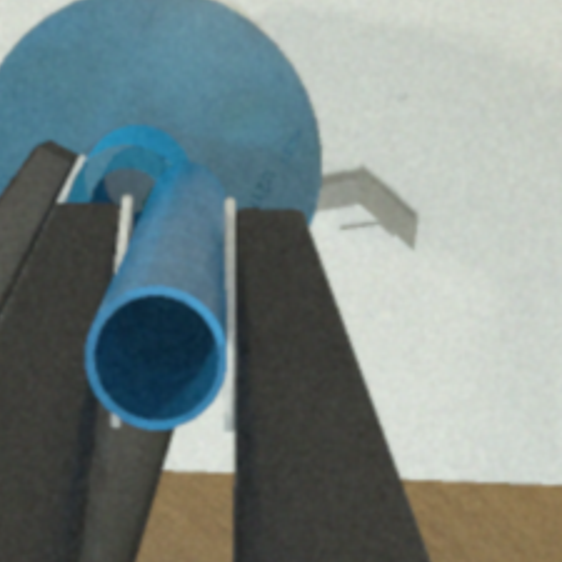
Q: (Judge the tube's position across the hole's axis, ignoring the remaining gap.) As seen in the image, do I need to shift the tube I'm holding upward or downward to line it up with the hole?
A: downward
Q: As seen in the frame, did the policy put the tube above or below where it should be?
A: Above
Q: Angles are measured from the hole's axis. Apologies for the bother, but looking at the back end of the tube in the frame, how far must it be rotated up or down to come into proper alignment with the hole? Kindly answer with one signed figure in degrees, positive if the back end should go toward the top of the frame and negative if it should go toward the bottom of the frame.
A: -2°
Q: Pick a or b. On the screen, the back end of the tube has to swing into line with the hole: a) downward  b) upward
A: a
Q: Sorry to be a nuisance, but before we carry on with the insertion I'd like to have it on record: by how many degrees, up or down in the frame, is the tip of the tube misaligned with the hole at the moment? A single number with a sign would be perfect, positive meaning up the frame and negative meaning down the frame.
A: -2°
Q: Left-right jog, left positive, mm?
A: 9.8 mm
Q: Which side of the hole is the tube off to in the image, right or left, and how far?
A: Right, 9.8 mm
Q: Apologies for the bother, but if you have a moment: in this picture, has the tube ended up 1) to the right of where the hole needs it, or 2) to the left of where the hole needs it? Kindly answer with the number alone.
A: 1
